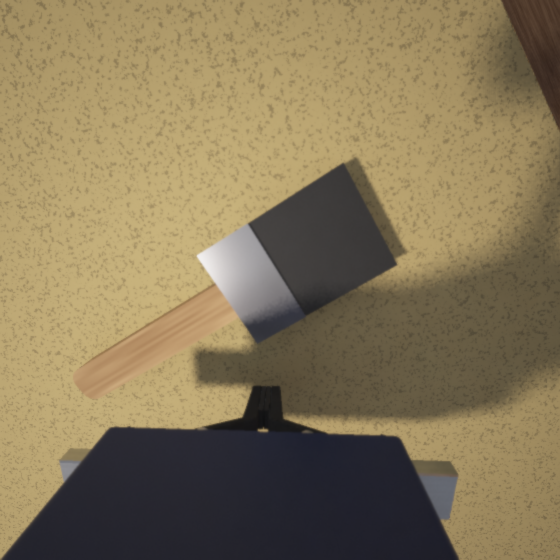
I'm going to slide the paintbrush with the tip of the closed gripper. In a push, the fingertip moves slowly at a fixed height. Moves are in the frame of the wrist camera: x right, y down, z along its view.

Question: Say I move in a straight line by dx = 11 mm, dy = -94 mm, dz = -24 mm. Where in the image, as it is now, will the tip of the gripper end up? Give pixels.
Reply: (289, 197)

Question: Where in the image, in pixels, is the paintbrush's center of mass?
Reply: (241, 290)

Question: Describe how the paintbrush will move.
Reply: It slides, and turns counterclockwise by about 35° (seen from above).
